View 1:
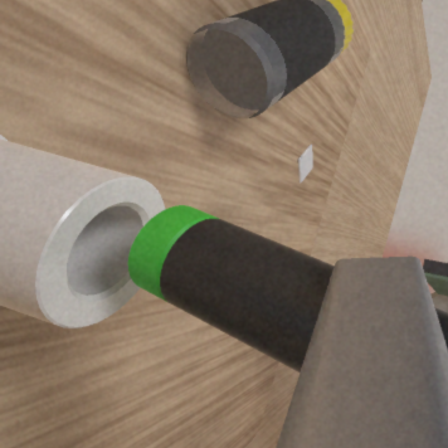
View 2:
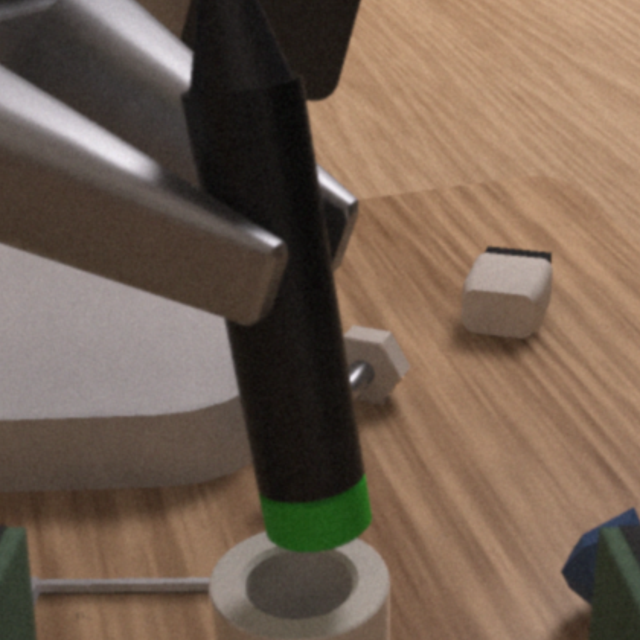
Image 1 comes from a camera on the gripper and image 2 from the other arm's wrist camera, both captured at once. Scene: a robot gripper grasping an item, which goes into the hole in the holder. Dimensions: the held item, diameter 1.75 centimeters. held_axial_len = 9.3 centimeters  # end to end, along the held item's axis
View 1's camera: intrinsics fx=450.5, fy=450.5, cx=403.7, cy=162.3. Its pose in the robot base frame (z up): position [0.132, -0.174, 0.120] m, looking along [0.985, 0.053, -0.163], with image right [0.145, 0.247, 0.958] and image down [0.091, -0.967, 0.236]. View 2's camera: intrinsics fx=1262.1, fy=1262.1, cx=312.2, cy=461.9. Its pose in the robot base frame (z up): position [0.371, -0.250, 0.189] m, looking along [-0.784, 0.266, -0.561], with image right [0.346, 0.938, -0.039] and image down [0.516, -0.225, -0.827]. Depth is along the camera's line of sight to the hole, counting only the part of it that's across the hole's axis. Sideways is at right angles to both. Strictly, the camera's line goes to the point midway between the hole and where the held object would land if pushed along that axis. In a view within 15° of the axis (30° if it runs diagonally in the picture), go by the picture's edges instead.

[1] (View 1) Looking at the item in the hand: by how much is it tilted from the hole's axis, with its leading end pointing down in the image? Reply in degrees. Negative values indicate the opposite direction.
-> -6
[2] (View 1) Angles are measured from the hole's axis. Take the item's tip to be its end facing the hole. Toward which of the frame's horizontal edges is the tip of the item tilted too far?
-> Toward the top edge
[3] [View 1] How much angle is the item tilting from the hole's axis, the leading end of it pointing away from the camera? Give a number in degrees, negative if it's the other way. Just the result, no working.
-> +11
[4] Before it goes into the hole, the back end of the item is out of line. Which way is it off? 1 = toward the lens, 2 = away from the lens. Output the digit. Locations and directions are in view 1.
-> 1
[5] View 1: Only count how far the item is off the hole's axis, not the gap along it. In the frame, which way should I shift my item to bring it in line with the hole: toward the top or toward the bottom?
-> bottom
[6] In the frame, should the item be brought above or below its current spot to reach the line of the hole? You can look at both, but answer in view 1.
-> Below
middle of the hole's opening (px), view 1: [112, 251]
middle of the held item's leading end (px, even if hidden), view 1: [166, 245]
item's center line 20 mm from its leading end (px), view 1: [243, 281]
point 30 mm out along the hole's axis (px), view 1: [248, 293]
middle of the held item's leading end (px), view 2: [320, 529]
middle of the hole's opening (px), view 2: [298, 579]
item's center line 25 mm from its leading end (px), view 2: [295, 388]
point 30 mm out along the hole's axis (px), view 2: [290, 429]
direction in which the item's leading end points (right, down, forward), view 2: [0.16, 0.90, 0.40]
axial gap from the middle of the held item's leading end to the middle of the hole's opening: 10.3 mm
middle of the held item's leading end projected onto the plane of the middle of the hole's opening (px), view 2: [322, 578]
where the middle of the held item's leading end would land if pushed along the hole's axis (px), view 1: [122, 232]
